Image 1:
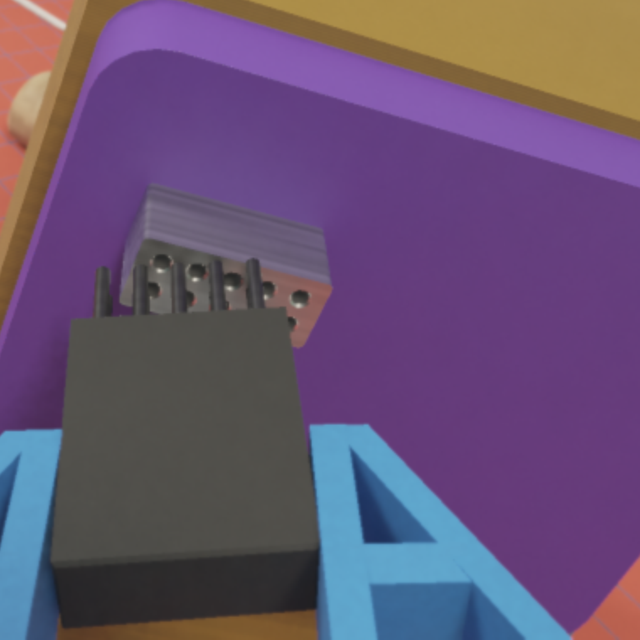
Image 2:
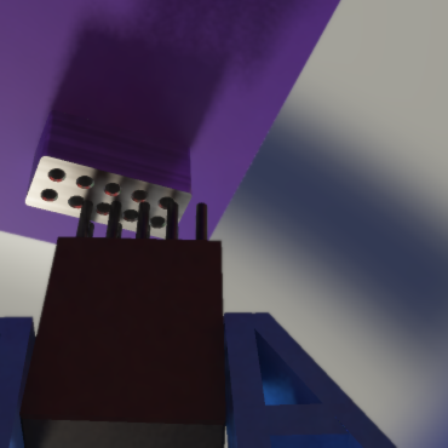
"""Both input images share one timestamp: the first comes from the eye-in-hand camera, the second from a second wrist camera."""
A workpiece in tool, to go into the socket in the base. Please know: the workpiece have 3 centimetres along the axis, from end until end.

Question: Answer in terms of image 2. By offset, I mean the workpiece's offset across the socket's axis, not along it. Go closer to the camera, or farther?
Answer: Closer.
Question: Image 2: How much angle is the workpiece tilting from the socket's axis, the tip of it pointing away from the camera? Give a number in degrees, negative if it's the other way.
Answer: 3
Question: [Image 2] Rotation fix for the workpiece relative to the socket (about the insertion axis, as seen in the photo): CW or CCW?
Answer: CW
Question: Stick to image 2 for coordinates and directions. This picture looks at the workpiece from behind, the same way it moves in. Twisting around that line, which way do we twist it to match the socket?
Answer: Clockwise.
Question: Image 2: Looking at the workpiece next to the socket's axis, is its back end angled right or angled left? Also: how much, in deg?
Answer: Left, 3°
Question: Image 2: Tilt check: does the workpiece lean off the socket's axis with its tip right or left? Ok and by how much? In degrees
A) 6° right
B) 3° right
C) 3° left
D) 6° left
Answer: B
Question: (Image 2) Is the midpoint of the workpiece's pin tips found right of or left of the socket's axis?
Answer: Right
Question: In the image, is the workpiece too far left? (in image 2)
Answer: No
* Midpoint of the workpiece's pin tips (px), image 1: (178, 281)
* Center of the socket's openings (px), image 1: (225, 294)
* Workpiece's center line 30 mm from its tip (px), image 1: (188, 588)
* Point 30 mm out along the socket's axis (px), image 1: (233, 585)
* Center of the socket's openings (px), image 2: (108, 199)
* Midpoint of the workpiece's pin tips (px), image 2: (144, 216)
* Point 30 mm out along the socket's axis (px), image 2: (89, 437)
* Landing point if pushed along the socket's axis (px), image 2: (144, 212)
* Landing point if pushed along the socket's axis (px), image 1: (178, 276)
